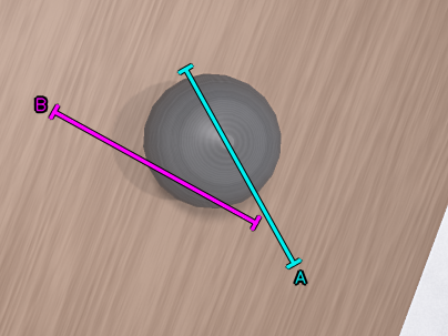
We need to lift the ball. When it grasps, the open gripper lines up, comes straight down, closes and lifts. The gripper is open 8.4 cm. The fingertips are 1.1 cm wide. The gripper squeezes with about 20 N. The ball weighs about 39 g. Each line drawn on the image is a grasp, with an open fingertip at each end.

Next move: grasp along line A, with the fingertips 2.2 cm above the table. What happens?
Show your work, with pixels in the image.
Open fingertips: (185, 69) and (293, 263)
Way in: clear.
The fingers overlap it by 2.7 cm from their tips.
Width at the pads: 4.9 cm
Once gripped, the pads press on it head-on.
Weight: about 39 g
Center of mass: (209, 140), 0.6 cm horizontally from the middle of where it's gripped
The pads can hold that.
Answer: It's held firmly, and lifts cleanly.
